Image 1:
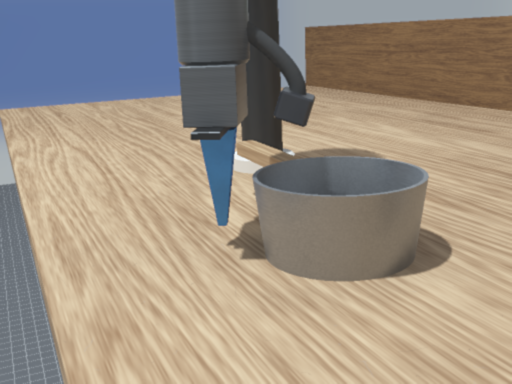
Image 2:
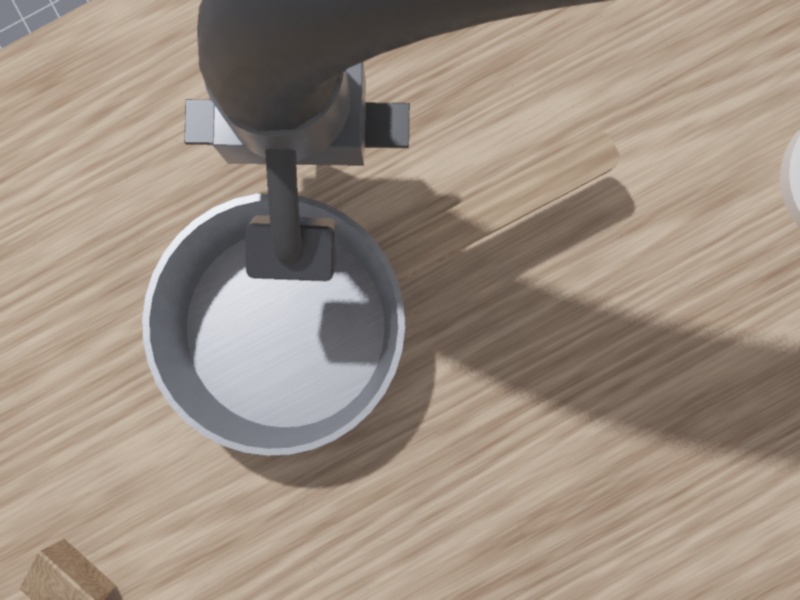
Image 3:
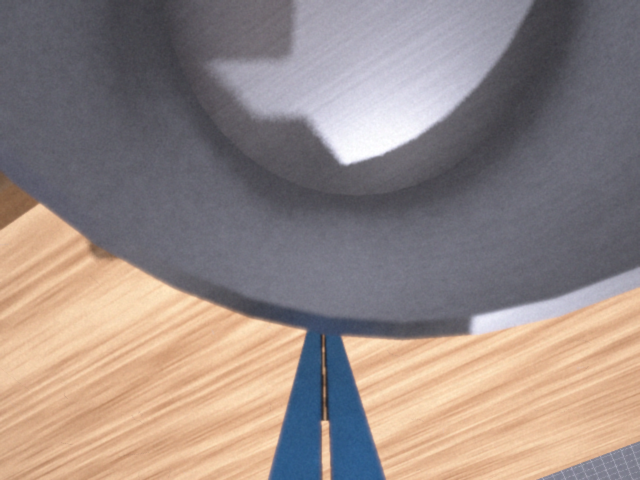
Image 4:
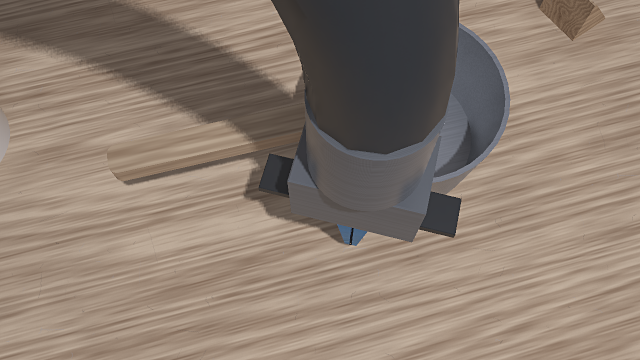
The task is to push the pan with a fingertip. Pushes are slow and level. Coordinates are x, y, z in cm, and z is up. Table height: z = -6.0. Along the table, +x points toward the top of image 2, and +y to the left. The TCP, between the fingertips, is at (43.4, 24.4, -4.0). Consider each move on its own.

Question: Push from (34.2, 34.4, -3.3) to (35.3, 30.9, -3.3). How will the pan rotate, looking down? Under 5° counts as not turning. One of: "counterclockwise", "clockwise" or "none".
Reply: clockwise

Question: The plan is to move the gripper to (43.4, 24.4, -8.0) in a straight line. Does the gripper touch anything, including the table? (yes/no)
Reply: yes

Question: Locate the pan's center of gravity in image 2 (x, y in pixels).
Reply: (295, 319)

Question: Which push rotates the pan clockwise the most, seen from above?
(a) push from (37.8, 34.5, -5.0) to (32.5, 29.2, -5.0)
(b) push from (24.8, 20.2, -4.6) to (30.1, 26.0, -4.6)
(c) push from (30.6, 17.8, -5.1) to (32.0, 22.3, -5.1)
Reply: (b)

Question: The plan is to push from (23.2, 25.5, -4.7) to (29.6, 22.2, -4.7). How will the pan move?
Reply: It slides, and turns counterclockwise by about 20° (seen from above).
